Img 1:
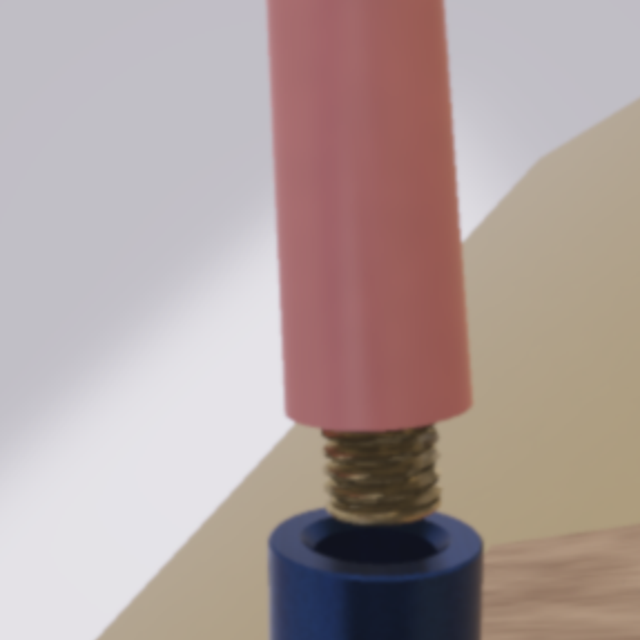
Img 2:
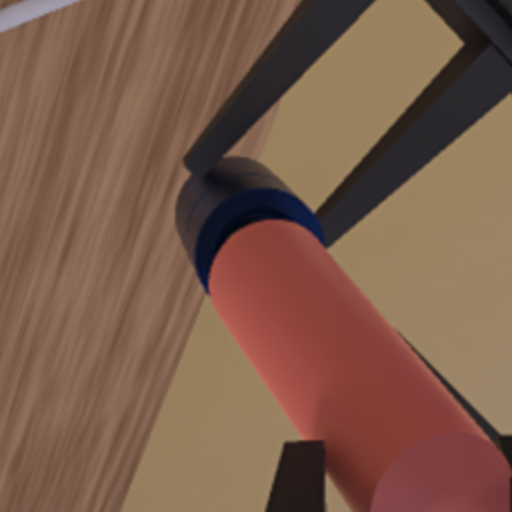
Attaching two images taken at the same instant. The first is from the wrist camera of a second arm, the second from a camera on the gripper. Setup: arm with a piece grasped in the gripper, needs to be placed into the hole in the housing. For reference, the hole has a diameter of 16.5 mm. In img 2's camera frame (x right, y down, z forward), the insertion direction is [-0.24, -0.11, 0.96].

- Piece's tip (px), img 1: (383, 507)
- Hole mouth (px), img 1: (375, 536)
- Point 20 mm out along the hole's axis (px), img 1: (377, 388)
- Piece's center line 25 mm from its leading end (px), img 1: (373, 322)
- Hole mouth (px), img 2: (260, 253)
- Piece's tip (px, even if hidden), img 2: (254, 259)
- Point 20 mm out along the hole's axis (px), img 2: (279, 278)
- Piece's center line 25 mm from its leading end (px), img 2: (284, 298)
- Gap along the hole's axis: 3.5 mm
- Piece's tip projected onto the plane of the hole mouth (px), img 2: (251, 255)
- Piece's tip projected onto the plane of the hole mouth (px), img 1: (383, 532)

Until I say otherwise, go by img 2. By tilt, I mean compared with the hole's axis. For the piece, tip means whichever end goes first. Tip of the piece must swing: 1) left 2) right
2

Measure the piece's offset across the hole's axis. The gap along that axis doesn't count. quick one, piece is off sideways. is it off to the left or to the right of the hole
to the left

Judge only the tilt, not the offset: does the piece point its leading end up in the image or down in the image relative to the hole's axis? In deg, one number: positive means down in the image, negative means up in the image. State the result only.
-2

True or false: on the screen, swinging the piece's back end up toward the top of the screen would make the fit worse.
False

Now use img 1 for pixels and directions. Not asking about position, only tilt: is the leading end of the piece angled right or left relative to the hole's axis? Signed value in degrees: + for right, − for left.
4
